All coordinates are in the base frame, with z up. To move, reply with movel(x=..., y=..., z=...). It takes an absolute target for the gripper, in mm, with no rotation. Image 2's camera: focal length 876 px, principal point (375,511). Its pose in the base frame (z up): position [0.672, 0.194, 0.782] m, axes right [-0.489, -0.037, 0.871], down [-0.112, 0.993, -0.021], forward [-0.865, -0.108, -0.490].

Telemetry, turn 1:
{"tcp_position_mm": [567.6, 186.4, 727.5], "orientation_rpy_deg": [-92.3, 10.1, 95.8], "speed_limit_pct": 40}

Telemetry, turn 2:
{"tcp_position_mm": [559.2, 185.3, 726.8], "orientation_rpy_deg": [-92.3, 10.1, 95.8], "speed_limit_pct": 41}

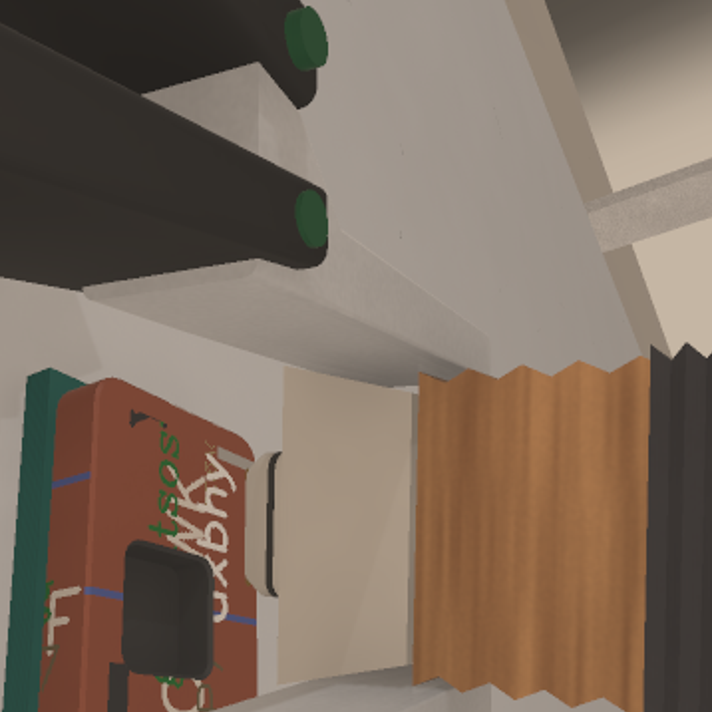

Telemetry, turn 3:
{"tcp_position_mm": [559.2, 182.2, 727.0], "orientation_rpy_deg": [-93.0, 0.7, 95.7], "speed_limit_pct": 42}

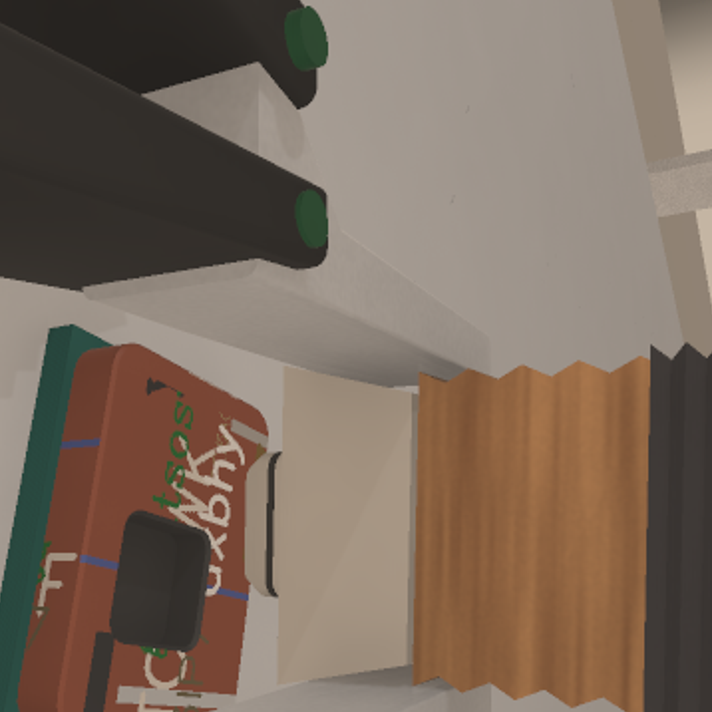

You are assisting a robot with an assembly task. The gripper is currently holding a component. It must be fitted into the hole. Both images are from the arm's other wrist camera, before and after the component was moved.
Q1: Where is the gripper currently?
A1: [559.2, 182.2, 727.0]

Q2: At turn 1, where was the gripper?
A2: [567.6, 186.4, 727.5]

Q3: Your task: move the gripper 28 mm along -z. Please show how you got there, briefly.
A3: Now at [559.2, 182.2, 727.0]
Move by [0.0, 0.0, -28.0]
x: 559.2 + 0.0 = 559.2
y: 182.2 + 0.0 = 182.2
z: 727.0 - 28.0 = 699.0
Answer: movel(x=559.2, y=182.2, z=699.0)
